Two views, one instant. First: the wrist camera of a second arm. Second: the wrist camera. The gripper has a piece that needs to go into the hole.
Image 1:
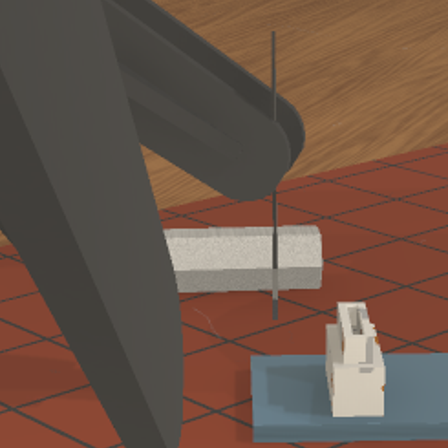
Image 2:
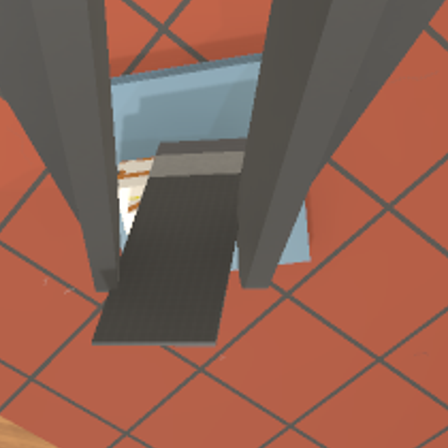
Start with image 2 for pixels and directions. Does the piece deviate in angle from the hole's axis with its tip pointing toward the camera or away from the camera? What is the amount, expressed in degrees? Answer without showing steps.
Toward, 1 deg
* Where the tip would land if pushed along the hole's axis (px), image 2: (207, 137)
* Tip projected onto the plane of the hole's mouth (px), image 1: (275, 309)
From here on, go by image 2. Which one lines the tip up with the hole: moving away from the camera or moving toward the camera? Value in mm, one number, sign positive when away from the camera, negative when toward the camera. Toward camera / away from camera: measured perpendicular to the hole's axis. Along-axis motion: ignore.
+14.9
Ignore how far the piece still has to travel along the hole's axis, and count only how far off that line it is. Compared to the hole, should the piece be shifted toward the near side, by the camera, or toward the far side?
Toward the far side, 14.9 mm.
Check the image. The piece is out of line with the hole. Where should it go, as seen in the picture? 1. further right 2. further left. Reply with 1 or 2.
2
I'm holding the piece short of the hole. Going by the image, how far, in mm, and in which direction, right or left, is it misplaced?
3.2 mm, right
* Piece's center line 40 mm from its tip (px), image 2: (162, 306)
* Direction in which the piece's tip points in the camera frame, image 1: [-0.02, 0.82, 0.57]
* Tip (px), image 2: (207, 142)
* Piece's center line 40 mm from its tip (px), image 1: (273, 85)
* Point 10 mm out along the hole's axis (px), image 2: (184, 253)
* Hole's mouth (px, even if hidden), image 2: (185, 218)
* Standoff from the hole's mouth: 1.7 mm
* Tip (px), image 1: (275, 301)
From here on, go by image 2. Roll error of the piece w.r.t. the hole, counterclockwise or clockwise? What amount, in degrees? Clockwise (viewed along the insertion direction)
Clockwise, 2 deg
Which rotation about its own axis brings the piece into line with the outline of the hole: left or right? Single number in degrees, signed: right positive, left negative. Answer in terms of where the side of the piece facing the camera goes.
-2
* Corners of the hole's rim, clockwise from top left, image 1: (347, 305), (356, 305), (363, 333), (353, 333)
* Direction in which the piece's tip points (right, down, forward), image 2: [0.20, -0.66, 0.73]
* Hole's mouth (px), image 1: (354, 319)
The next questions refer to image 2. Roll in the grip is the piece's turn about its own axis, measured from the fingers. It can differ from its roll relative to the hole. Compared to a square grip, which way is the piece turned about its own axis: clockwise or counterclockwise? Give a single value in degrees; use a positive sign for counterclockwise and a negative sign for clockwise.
+8
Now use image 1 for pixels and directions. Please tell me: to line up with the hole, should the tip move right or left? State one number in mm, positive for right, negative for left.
+14.5
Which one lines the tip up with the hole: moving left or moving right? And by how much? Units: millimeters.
Right, 14.5 mm
